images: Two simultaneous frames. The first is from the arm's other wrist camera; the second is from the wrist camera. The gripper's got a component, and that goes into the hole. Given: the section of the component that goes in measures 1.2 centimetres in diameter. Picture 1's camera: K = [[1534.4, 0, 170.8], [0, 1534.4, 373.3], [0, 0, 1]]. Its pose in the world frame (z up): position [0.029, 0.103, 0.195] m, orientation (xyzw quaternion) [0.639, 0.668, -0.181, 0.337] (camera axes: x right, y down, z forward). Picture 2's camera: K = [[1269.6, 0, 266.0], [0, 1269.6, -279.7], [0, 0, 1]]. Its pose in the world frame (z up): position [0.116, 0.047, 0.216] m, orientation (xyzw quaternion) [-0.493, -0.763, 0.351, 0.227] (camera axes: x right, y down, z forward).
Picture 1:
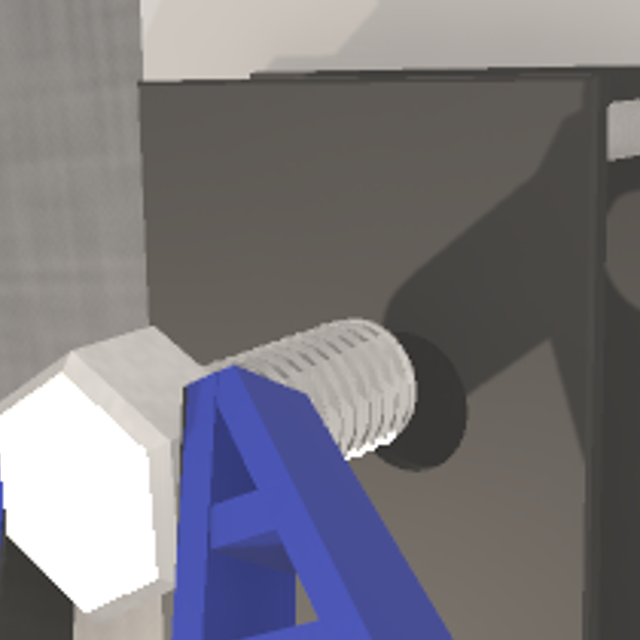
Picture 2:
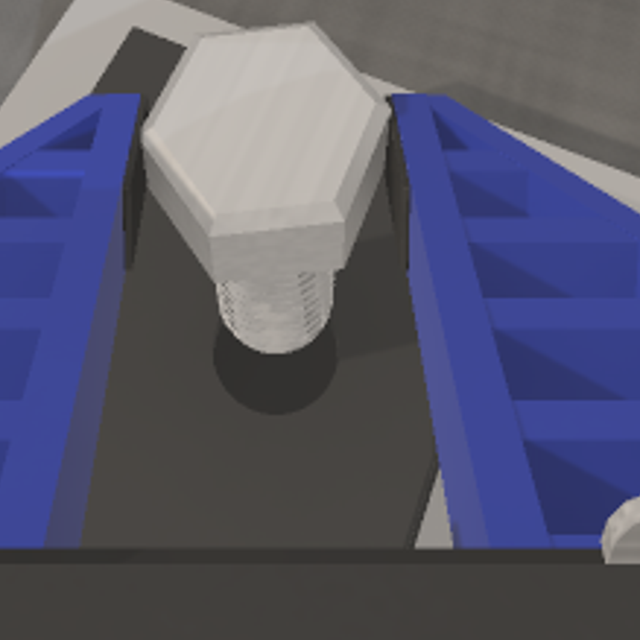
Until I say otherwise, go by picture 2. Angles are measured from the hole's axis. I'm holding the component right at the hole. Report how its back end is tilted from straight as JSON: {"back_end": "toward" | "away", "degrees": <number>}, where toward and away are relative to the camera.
{"back_end": "toward", "degrees": 2}
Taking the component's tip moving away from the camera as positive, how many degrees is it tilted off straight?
2°
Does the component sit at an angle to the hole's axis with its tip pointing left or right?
Right
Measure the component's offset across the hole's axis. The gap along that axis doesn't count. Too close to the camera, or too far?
Too far.
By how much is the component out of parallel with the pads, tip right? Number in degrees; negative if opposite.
+2
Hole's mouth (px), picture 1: [406, 402]
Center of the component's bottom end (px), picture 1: [365, 380]
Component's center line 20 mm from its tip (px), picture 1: [216, 438]
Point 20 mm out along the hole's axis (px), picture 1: [268, 451]
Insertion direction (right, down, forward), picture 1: [0.68, -0.19, 0.71]
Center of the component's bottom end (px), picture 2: [276, 296]
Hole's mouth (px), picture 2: [275, 347]
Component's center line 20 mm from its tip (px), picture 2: [270, 204]
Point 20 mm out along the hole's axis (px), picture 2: [276, 253]
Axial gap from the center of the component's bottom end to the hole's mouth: 4.6 mm
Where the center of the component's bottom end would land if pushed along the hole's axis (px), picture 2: [275, 317]
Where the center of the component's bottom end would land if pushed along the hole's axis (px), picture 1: [394, 370]
